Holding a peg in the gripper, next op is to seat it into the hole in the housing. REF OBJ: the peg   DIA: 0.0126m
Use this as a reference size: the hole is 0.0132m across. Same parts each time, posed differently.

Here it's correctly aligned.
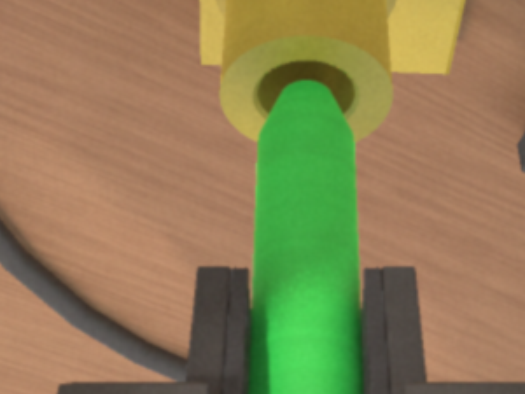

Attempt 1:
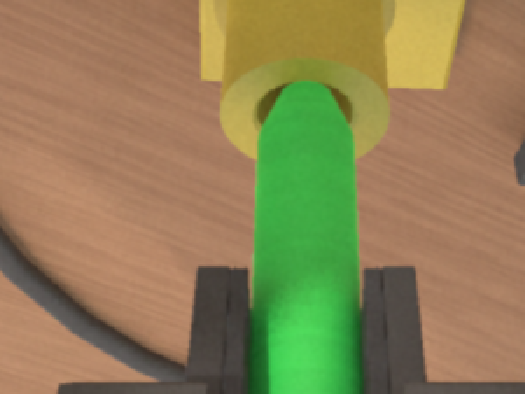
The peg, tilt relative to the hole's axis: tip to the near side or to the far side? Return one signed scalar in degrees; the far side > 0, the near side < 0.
0
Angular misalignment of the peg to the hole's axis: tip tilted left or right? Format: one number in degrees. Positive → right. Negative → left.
0
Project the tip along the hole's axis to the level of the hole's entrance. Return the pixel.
[306, 97]
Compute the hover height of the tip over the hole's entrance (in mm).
0.1 mm

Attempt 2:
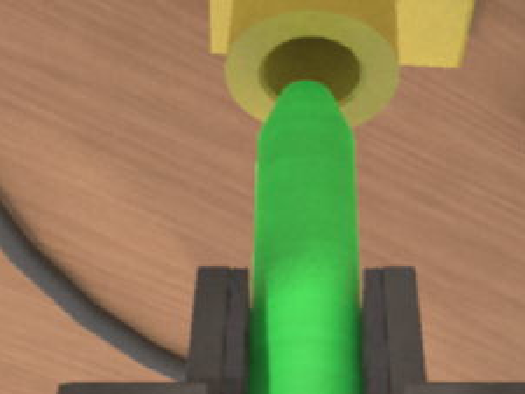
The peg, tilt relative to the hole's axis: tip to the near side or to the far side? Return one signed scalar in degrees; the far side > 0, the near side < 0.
-1
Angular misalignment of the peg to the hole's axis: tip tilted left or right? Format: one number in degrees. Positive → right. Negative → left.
-2
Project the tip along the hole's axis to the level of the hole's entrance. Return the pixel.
[306, 91]
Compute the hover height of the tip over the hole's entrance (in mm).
1.3 mm

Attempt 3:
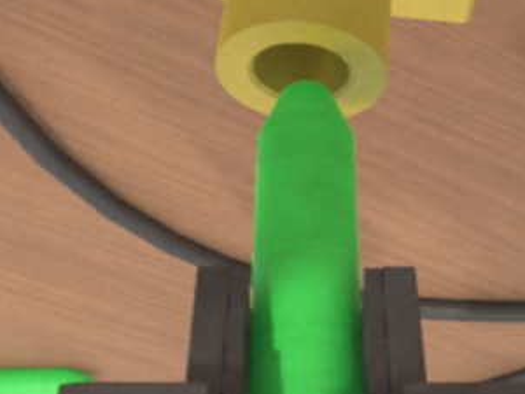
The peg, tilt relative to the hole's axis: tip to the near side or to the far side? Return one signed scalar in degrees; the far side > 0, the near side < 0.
+9
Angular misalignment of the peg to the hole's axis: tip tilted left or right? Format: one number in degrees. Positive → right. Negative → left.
-4
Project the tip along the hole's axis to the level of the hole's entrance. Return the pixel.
[308, 81]
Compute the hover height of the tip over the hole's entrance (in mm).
2.8 mm

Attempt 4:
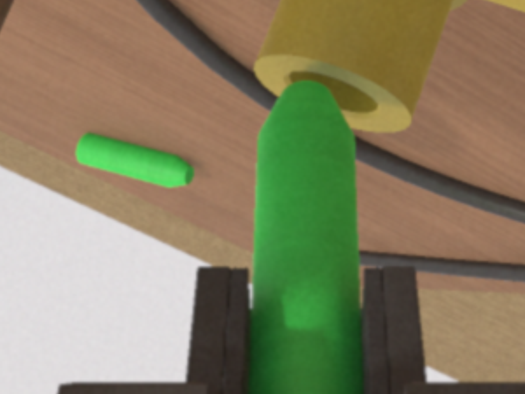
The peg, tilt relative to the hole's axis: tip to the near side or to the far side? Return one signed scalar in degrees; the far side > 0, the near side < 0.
+26
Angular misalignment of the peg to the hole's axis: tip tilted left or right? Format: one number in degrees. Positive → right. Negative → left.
-16
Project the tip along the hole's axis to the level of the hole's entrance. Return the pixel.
[315, 75]
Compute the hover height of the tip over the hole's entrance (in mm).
3.5 mm

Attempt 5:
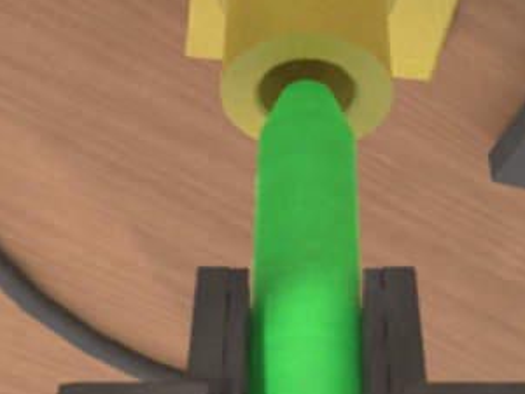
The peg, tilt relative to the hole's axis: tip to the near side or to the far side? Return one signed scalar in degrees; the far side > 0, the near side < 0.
0
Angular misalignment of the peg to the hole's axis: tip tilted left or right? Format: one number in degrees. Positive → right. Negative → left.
0
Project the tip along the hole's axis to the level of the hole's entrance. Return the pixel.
[306, 94]
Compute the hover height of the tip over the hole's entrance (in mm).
0.6 mm

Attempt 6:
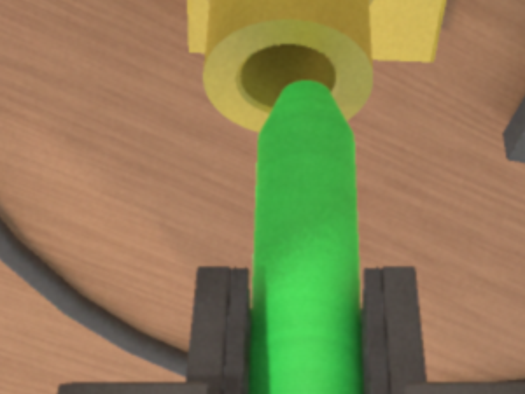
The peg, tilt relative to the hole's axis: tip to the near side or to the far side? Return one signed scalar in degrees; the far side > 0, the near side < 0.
0
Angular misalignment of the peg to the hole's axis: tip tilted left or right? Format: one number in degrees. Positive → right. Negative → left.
0
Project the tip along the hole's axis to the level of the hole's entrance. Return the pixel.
[306, 79]
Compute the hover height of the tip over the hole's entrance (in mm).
3.6 mm

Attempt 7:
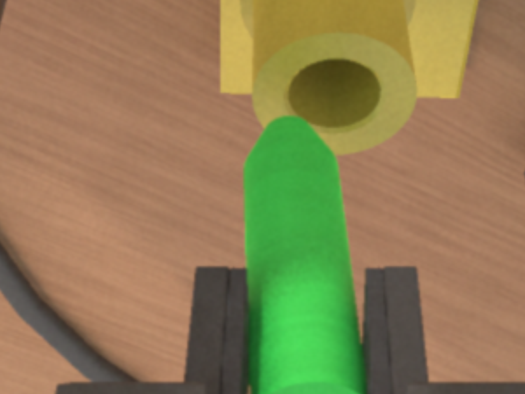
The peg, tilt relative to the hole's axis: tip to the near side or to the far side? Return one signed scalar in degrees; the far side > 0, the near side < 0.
+6
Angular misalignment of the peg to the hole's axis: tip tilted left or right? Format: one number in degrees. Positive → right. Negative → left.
-2
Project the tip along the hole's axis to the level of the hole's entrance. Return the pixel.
[287, 106]
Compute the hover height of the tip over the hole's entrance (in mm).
5.9 mm
